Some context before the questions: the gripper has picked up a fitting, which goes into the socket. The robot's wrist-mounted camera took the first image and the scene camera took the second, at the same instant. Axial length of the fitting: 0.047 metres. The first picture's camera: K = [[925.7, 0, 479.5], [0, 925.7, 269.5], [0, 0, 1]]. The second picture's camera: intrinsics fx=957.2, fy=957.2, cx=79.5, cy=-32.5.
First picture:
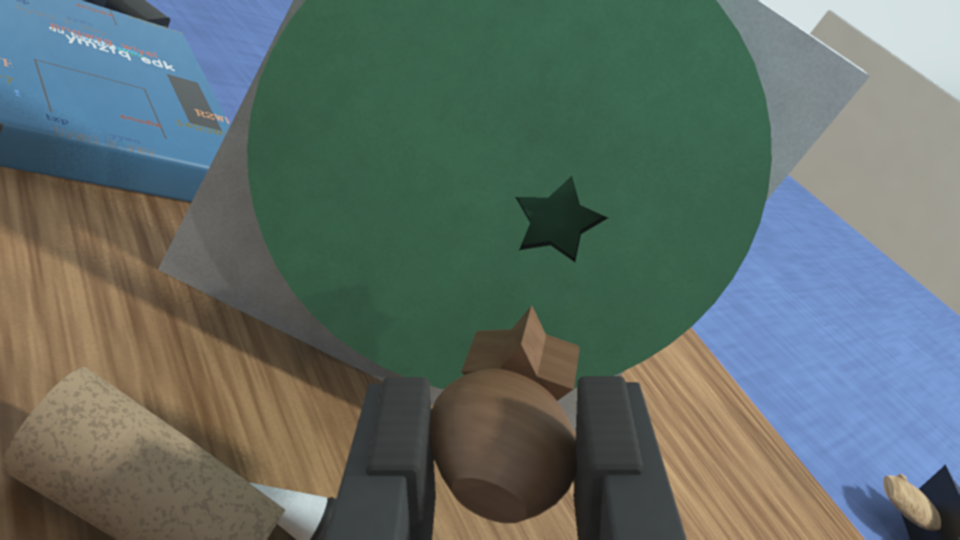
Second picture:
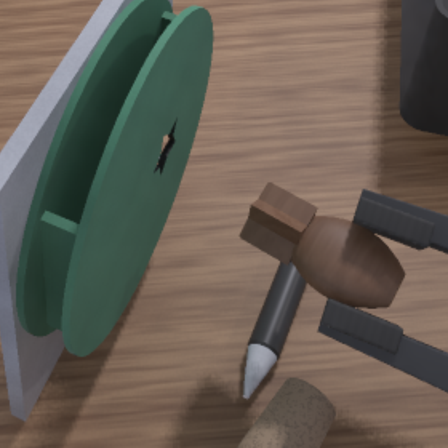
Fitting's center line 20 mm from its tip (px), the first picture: [512, 406]
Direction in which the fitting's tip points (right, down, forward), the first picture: [0.16, -0.38, 0.91]
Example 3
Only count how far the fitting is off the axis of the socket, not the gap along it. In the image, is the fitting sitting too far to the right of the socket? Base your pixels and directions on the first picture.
No
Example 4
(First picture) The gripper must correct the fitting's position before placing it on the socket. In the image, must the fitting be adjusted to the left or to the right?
To the right
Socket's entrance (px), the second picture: [166, 149]
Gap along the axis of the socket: 30.3 mm
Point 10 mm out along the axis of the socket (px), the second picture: [196, 160]
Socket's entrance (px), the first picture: [557, 221]
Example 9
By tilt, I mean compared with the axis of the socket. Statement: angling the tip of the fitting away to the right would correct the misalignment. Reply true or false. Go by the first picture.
false
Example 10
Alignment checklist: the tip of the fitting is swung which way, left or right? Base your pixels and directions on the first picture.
right
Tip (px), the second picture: [254, 210]
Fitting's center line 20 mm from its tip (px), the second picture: [313, 243]
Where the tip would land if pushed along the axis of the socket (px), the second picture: [164, 176]
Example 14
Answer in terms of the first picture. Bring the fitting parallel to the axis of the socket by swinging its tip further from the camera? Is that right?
No
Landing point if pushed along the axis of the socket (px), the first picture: [522, 275]
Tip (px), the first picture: [526, 352]
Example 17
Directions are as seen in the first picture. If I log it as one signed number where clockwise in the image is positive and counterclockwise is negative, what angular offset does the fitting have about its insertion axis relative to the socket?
-9°
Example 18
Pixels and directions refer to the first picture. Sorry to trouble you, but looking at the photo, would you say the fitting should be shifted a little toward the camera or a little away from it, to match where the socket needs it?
toward
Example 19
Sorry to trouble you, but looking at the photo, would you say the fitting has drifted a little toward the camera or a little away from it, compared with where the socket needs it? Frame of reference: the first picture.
away
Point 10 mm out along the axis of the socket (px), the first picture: [560, 242]
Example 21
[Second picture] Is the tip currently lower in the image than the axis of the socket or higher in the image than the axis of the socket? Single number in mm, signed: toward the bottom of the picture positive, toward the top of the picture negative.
8.0
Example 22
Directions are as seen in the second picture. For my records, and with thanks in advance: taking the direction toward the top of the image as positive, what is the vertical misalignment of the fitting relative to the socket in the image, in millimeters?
-8.0 mm
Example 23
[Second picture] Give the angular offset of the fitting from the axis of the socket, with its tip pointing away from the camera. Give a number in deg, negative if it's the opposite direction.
6
